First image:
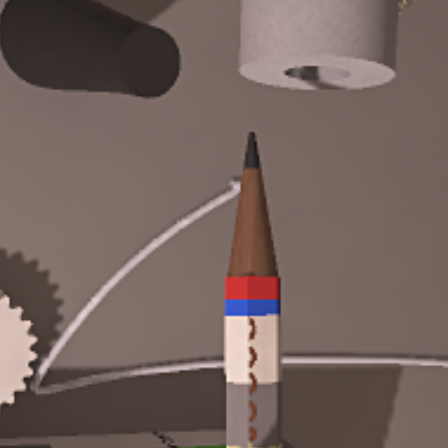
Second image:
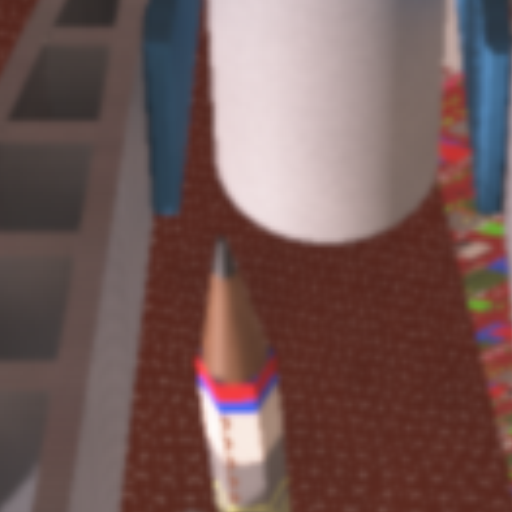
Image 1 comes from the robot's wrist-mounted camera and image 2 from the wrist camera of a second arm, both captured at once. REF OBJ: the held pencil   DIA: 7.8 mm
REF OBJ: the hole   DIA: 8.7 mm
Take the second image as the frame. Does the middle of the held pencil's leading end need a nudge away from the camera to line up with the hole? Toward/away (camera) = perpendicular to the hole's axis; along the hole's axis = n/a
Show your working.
The second image: leading end at (221, 238), hole at (328, 148)
The first image: leading end at (251, 132), hole at (317, 73)
Let g be the gap along the axis, d the offset away from the second image's camera, and s the offset to the right in the second image
s ≈ -10.2 mm
In the second image it looks 8.2 mm out along the axis: 0.64 g - 0.77 d - 0.04 s = 8.2
In the first image it looks 7.3 mm out along the axis: 0.98 g + 0.19 d + 0.09 s = 7.3
Solving: g = 8.9 mm, d = -2.7 mm
So: yes
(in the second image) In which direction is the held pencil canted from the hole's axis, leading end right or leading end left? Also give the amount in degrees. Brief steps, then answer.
Leading end at (221, 238)
30 mm back along its center line: (243, 422)
If it were straight, that would be at (231, 421)
The difference has a component of 12.4 px right
At about 9.67 px/mm, that's 12.4 / 9.67 = 1.3 mm
Its rear end leans asin(1.3 / 30) = 2° that way, so its leading end points left
So: left, 2°
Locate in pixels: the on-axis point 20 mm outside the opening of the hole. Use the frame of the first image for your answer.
(310, 227)
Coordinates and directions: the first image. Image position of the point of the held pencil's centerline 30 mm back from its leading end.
(253, 368)
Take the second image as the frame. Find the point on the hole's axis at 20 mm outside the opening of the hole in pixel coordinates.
(328, 281)
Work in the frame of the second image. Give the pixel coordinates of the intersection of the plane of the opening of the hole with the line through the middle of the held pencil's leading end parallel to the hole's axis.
(217, 176)
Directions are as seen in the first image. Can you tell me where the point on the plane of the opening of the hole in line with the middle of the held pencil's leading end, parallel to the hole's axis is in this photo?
(254, 59)
